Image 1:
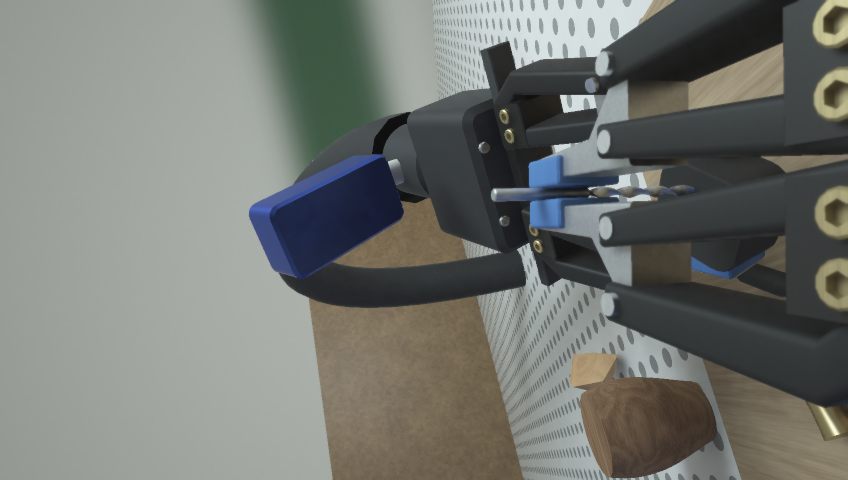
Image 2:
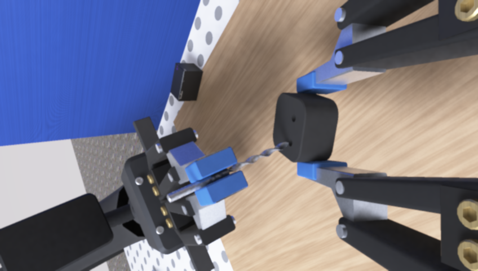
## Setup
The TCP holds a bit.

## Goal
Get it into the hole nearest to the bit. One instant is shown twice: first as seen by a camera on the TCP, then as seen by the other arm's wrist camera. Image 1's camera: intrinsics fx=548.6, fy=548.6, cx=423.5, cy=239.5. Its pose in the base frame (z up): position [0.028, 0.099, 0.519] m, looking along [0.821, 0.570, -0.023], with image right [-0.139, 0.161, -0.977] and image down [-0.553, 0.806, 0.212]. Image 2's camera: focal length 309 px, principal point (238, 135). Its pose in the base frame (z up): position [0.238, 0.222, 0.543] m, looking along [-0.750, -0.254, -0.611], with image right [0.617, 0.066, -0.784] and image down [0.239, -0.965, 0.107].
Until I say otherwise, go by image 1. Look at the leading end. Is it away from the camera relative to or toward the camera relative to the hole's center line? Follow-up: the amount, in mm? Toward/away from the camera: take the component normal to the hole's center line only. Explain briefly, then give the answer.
Image 1: leading end at (691, 190), hole at (684, 191)
Image 2: leading end at (287, 143), hole at (290, 142)
Let g be the gap along the axis, d the offset away from image 1's camera, and s the offset downward in image 1
s ≈ 0.7 mm
In image 1 it looks -1.4 mm out along the axis: 0.74 g + 0.67 d = -1.4
In image 2 it looks 1.5 mm out along the axis: 0.88 g - 0.42 d + 0.22 s = 1.5
Solving: g = 0.3 mm, d = -2.5 mm
Answer: toward, 2.5 mm

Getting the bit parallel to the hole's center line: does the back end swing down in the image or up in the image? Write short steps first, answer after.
Leading end at (691, 190)
50 mm back along its center line: (521, 194)
If it were straight, that would be at (542, 264)
The difference has a component of 72.1 px up in the image
At about 4.06 px/mm, that's 72.1 / 4.06 = 17.8 mm
Its back end leans asin(17.8 / 50) = 21° that way, so its leading end points down in the image
Answer: down
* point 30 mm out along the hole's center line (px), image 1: (600, 232)
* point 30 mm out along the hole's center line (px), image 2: (225, 144)
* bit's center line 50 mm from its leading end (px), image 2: (186, 190)
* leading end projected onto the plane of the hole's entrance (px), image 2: (287, 143)
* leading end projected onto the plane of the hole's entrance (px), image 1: (692, 190)

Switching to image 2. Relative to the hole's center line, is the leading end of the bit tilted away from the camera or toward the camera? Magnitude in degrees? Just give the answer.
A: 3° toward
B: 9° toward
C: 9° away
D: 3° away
C

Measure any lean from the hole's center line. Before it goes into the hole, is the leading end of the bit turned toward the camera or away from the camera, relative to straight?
away
